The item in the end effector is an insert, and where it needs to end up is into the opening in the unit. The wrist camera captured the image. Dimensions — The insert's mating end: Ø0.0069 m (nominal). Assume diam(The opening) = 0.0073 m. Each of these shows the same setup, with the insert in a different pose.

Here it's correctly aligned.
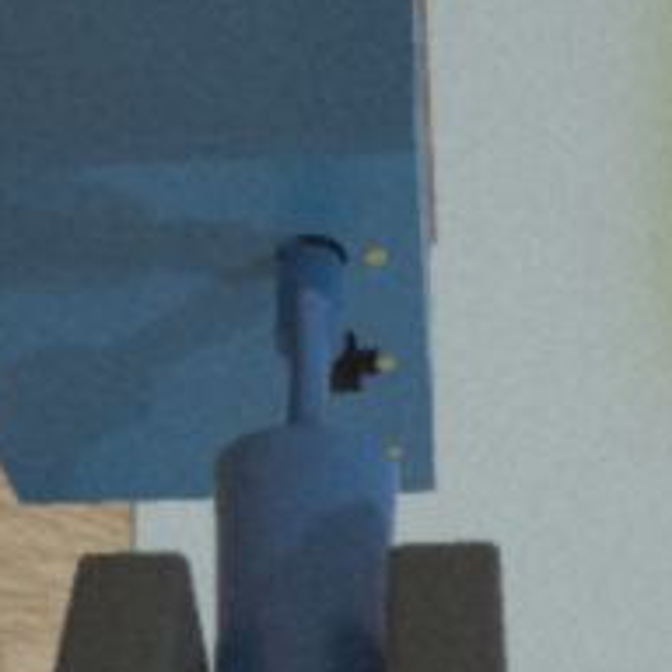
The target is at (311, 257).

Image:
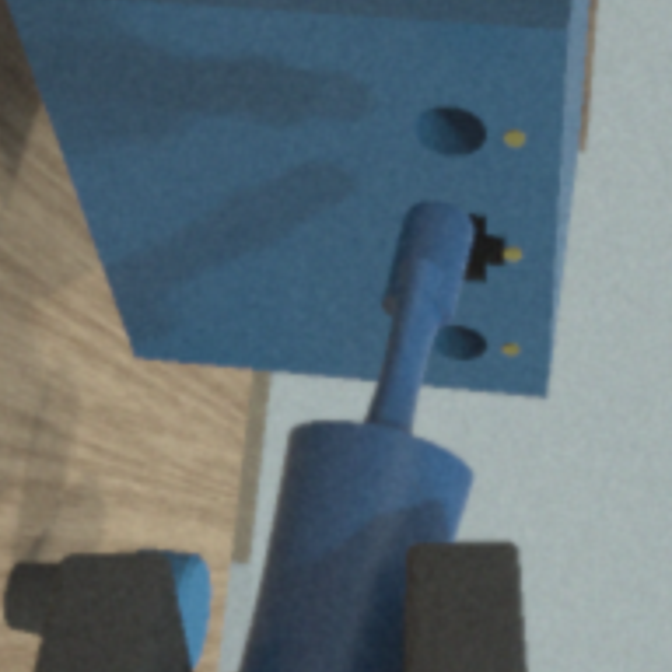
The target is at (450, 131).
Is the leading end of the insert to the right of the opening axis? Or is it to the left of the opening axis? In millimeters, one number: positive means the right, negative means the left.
0.4

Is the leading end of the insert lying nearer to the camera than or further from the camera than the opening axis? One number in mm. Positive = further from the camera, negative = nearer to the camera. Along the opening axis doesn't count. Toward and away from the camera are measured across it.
-2.1

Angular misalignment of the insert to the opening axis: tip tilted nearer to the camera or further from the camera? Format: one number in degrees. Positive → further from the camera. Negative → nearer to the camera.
-11.0
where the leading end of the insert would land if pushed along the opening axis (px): (457, 118)

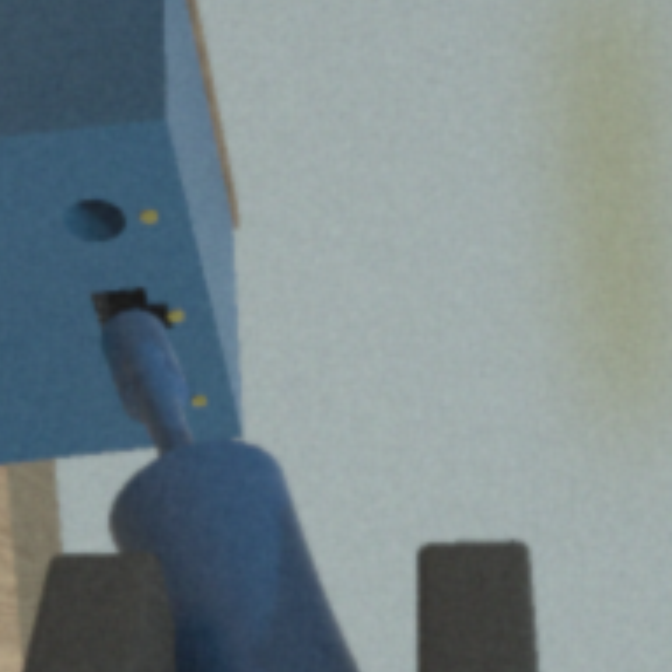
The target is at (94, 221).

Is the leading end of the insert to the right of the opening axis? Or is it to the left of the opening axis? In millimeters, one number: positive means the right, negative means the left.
3.9

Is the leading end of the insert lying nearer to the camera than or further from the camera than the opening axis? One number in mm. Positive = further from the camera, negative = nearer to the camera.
-11.2

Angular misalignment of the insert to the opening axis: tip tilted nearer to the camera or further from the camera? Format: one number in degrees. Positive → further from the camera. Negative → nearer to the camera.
9.3
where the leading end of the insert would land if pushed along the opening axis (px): (129, 153)

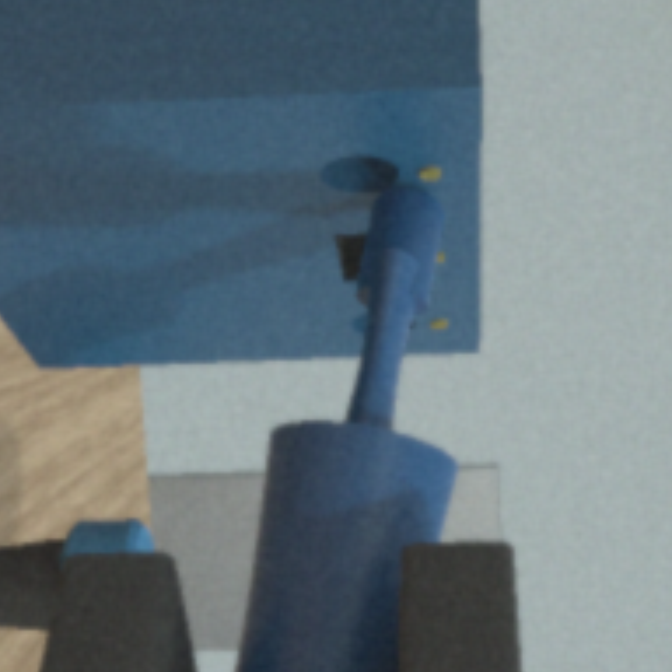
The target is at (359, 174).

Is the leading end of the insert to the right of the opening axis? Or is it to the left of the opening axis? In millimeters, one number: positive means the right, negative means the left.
4.6

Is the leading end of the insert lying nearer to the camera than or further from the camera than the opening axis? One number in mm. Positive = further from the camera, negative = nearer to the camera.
4.5

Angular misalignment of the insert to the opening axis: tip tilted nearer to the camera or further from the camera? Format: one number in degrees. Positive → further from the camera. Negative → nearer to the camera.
-0.5
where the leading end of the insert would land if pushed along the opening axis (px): (409, 195)

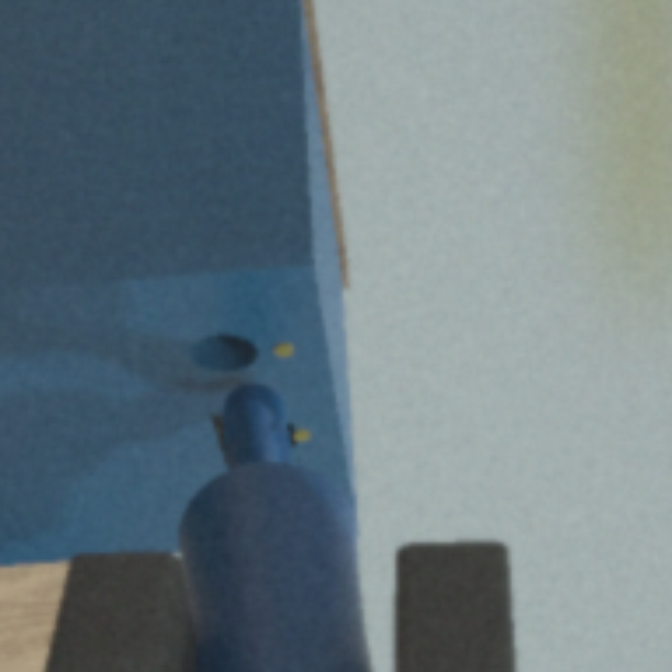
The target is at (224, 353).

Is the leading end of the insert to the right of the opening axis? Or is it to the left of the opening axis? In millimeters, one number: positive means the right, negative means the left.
3.0

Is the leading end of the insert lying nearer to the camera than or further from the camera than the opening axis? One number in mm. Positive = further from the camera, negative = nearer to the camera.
5.7

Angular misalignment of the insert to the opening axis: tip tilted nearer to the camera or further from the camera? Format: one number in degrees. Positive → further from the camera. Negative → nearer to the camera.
28.6
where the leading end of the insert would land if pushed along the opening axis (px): (252, 381)

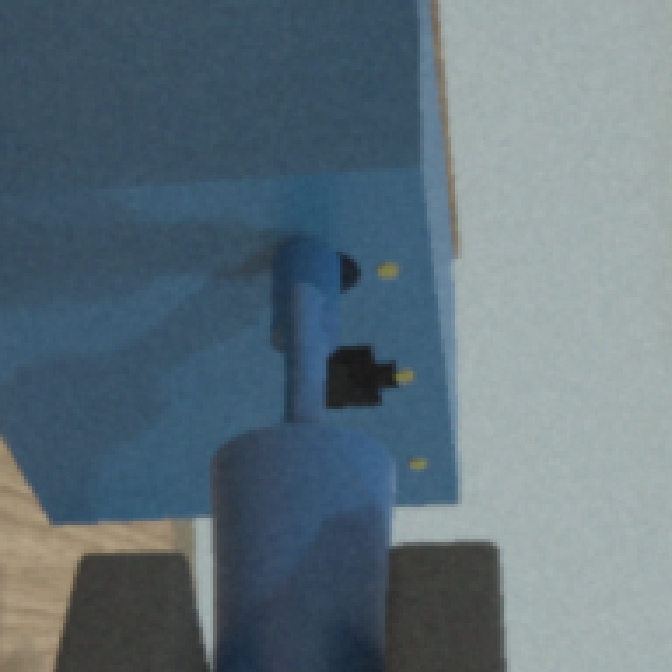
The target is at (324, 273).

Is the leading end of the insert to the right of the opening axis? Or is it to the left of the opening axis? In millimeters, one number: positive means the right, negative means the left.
-1.9

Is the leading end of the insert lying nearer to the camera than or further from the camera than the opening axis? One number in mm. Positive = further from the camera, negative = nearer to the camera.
-3.3

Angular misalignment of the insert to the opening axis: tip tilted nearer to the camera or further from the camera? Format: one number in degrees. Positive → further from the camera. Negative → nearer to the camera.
-2.3
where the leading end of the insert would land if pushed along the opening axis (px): (306, 252)

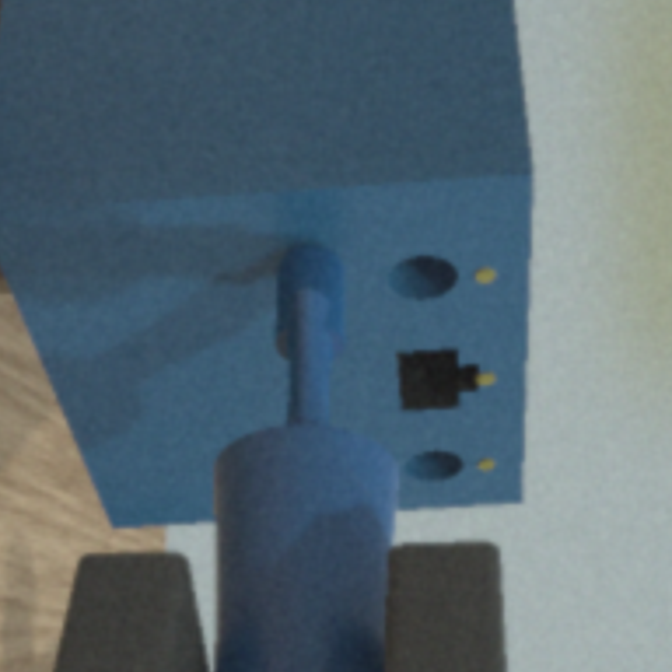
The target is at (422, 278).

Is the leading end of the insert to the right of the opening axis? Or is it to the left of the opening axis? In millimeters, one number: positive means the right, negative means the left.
-11.4

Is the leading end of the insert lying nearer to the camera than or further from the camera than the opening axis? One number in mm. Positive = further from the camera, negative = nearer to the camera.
-4.0

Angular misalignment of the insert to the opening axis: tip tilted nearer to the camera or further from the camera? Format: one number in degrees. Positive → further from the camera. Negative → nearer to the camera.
-0.3
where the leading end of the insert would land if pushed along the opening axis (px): (311, 258)
